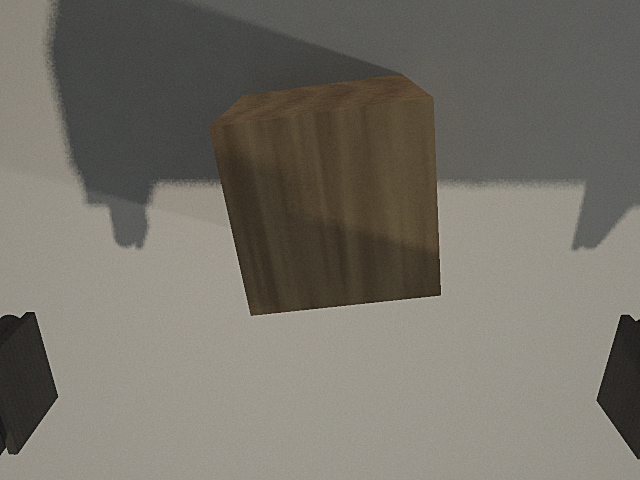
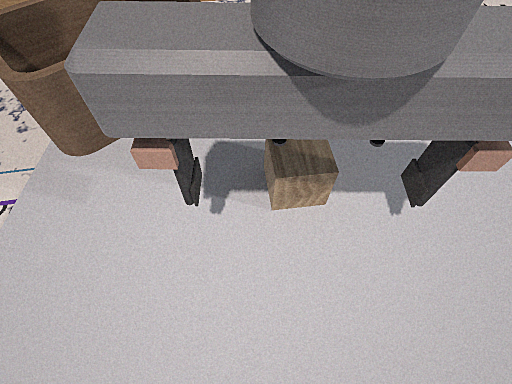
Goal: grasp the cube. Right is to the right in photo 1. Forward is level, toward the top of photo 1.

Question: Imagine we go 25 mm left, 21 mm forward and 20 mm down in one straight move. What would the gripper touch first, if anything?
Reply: Nothing
